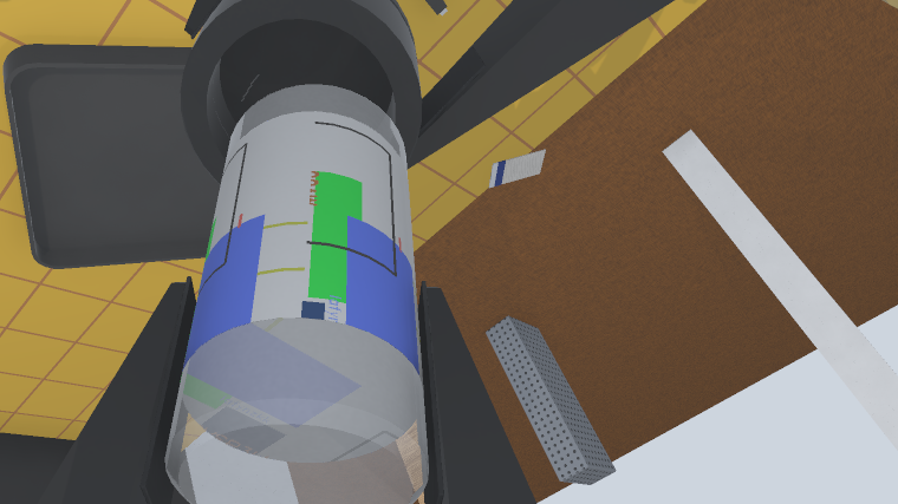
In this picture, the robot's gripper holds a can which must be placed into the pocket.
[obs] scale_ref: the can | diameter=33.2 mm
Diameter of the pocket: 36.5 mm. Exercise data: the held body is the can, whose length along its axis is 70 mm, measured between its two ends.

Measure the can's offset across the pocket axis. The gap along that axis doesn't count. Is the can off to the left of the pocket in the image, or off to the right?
It's off to the right.

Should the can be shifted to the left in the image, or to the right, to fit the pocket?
It should be shifted to the left.

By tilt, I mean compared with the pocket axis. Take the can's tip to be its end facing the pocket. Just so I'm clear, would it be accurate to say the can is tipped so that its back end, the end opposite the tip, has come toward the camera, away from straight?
No

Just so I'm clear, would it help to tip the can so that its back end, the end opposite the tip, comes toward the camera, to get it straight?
Yes

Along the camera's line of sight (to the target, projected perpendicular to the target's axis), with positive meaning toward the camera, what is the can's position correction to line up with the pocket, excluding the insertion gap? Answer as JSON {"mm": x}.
{"mm": 3.9}

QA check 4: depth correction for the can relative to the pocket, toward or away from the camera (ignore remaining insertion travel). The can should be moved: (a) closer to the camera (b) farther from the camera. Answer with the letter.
a

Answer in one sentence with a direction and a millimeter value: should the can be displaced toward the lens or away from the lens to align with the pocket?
It should be displaced 3.9 mm toward the lens.

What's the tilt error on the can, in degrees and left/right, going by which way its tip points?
2° left
